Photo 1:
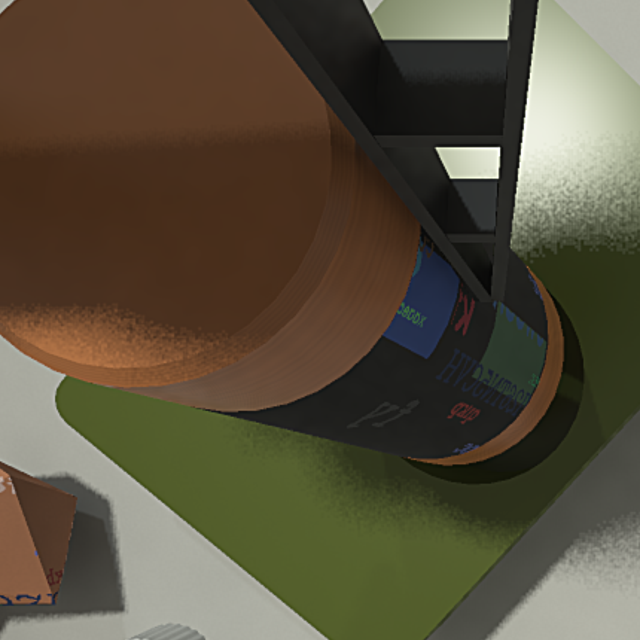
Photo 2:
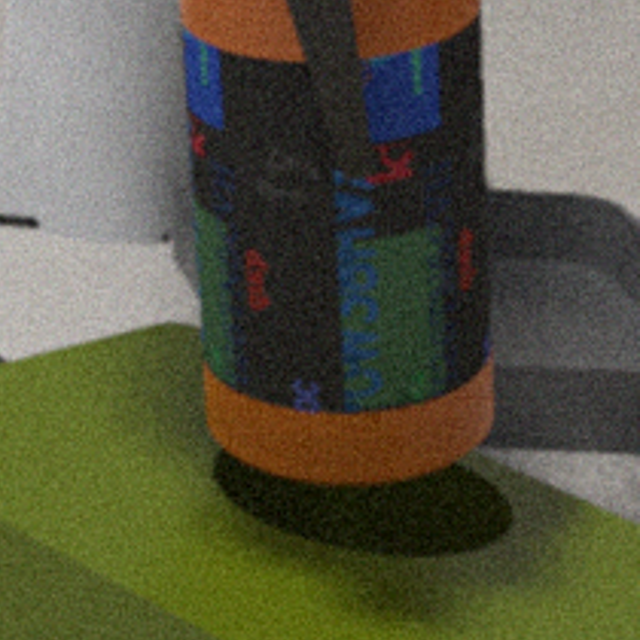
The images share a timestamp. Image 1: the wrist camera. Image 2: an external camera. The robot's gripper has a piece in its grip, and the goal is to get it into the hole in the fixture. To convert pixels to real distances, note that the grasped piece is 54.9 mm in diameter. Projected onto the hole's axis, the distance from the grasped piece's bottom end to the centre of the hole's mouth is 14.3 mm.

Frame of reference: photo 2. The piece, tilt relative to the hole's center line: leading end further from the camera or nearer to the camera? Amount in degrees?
further, 7°
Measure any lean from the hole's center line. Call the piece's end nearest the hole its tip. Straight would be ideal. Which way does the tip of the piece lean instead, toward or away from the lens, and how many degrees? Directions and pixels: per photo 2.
Away from the lens, 7°
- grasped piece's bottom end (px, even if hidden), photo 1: [454, 353]
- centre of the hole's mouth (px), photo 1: [470, 372]
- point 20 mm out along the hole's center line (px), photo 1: [450, 371]
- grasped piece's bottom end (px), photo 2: [348, 421]
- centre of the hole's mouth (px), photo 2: [361, 490]
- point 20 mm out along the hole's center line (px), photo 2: [375, 396]
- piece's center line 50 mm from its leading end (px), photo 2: [337, 187]
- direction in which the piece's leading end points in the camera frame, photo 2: [0.12, 0.94, 0.33]
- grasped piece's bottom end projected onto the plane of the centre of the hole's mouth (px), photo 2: [339, 488]
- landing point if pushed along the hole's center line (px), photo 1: [469, 355]
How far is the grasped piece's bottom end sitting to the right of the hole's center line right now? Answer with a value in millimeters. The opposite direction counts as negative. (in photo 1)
0
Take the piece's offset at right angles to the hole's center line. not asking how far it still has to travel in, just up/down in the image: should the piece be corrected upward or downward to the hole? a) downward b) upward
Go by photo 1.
a
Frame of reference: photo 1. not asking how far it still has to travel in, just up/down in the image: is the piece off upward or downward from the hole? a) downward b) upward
b
